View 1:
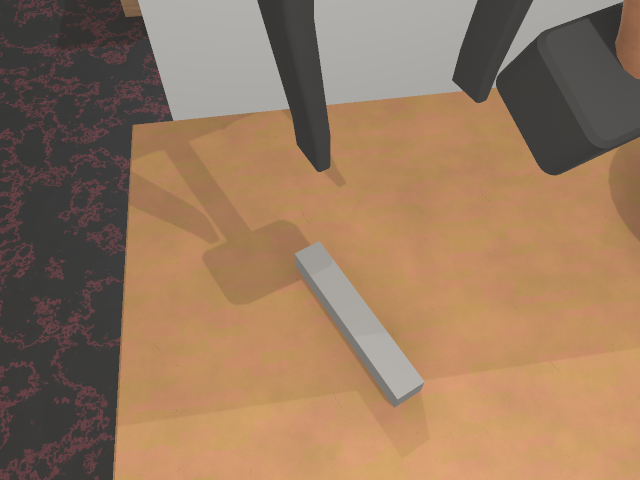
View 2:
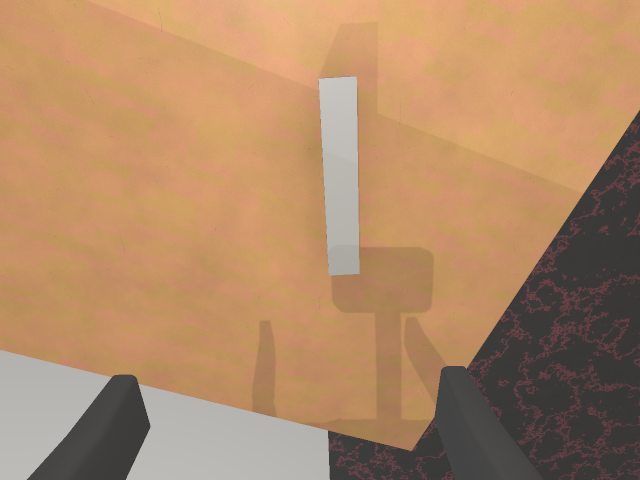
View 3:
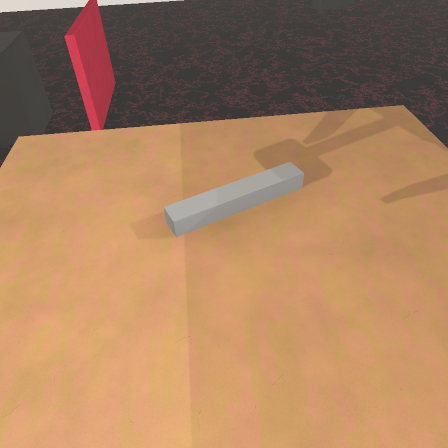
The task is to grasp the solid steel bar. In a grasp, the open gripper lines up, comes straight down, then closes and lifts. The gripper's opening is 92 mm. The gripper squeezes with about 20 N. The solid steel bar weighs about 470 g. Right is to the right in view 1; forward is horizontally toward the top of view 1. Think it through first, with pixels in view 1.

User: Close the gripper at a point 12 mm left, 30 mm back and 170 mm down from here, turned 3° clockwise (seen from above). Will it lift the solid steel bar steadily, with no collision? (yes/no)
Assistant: Open fingertips: (300, 341) and (406, 291)
Their height above the table: 13 mm
Way in: clear.
The fingers overlap it by 5 mm from their tips.
Width at the pads: 24 mm
Once gripped, the pads press on it head-on.
Weight: about 470 g
Center of mass: (354, 318), 1 mm horizontally from the middle of where it's gripped
The pads can hold that.
Answer: yes
